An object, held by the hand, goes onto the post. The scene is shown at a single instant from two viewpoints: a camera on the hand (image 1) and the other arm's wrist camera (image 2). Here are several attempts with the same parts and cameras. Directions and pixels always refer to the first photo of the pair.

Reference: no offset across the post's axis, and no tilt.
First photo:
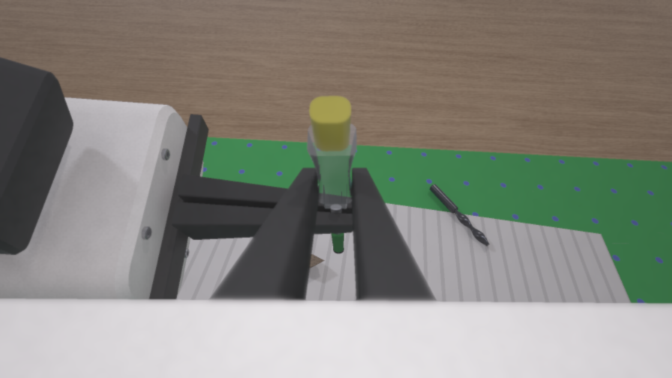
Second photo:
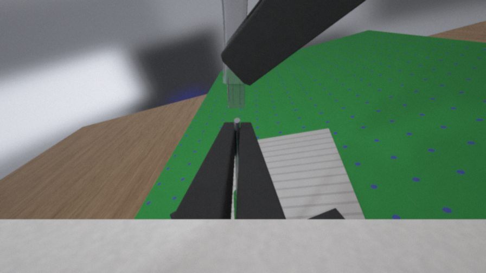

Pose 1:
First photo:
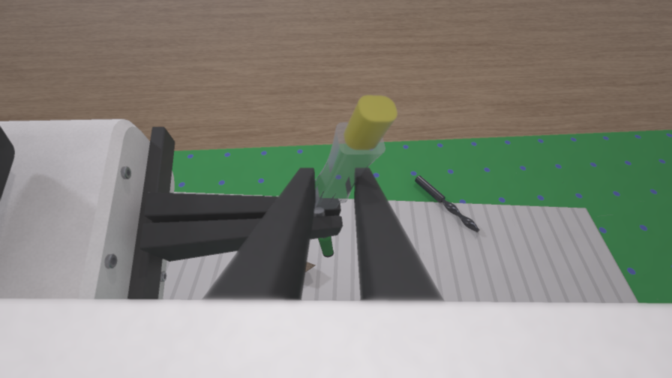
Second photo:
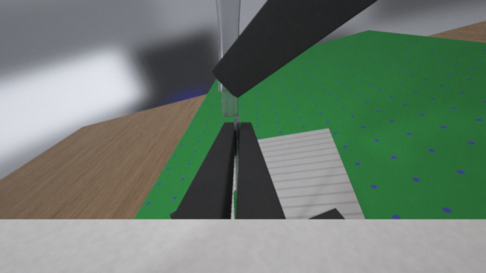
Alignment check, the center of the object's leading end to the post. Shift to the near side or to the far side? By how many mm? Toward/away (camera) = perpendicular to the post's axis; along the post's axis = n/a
Near side, 3 mm
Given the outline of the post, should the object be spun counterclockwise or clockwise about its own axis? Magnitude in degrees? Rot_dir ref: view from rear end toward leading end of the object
Clockwise, 3.4°
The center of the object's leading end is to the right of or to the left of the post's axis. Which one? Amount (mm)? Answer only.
Right, 3 mm
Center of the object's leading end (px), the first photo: x=324, y=201
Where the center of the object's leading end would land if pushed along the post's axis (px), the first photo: x=324, y=202
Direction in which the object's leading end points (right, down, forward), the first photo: [-0.24, 0.38, 0.89]

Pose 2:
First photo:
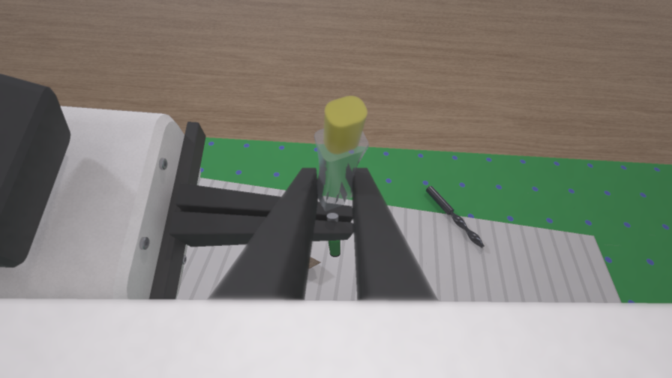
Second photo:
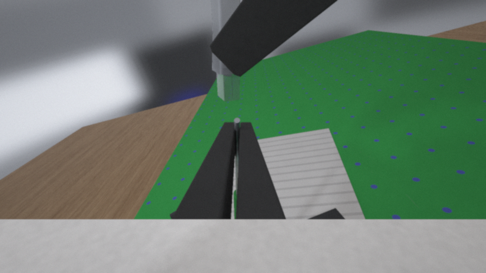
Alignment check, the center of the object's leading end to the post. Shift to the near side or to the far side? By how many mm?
Near side, 3 mm
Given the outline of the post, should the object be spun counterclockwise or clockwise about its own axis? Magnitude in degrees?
Clockwise, 23.1°
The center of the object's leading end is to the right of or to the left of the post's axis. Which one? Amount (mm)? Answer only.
0 mm
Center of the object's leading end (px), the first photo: x=332, y=200
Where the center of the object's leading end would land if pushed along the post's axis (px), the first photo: x=332, y=208
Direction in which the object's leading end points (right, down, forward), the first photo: [-0.07, 0.36, 0.93]

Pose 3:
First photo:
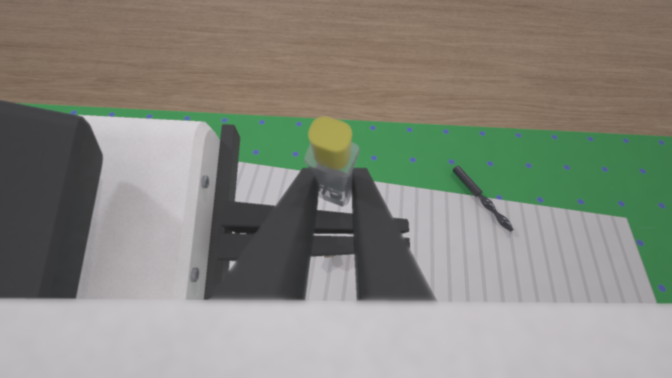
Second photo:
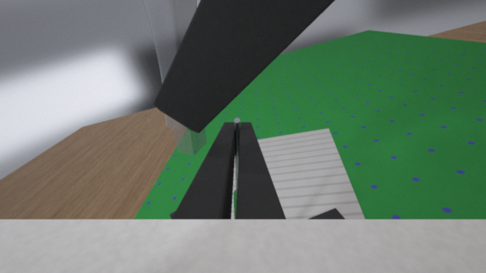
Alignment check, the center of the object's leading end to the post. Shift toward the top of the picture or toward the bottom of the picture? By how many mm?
Down, 16 mm
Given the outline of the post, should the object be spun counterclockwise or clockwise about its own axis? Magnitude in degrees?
Counterclockwise, 20.1°
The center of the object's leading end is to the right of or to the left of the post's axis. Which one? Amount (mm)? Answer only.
Left, 23 mm
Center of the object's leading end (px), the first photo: x=335, y=196
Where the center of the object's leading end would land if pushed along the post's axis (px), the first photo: x=335, y=196
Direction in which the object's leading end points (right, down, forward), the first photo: [0.02, 0.24, 0.97]

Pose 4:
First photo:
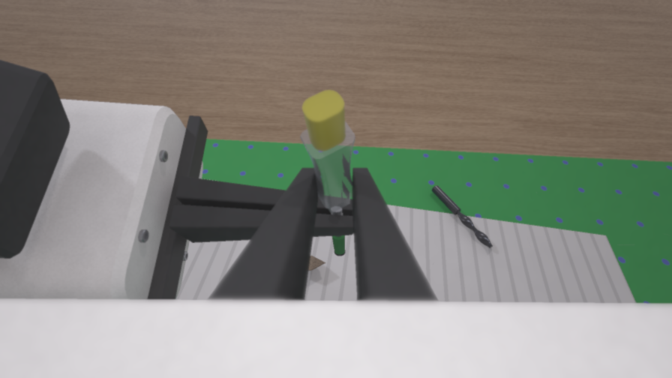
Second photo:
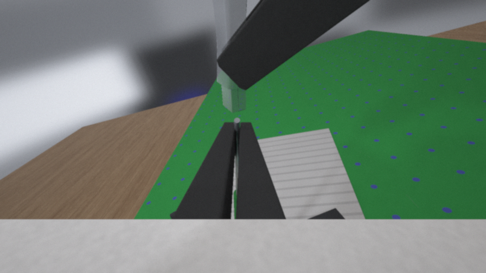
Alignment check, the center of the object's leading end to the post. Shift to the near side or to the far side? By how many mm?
Near side, 1 mm
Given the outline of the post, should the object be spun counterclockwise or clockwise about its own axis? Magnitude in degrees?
Clockwise, 29.7°
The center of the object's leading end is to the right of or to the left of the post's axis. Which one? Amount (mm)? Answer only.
Right, 1 mm
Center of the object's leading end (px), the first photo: x=337, y=202
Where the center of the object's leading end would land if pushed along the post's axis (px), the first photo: x=337, y=206
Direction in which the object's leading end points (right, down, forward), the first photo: [0.05, 0.39, 0.92]

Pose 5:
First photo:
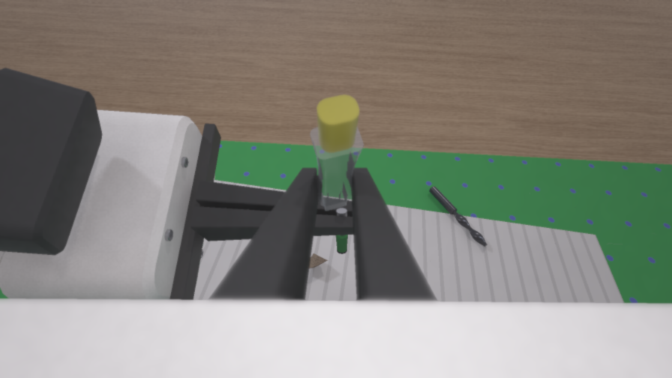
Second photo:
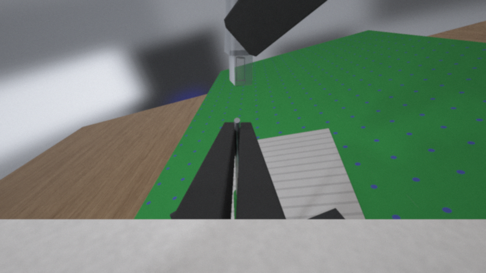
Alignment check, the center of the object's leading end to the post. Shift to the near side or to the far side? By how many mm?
Far side, 2 mm
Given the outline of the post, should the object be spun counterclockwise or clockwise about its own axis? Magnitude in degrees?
Clockwise, 16.4°
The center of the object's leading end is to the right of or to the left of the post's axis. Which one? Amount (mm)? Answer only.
Left, 3 mm
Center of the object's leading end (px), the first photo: x=333, y=201
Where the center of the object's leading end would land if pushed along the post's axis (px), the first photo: x=334, y=214
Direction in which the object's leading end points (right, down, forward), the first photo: [-0.02, 0.37, 0.93]
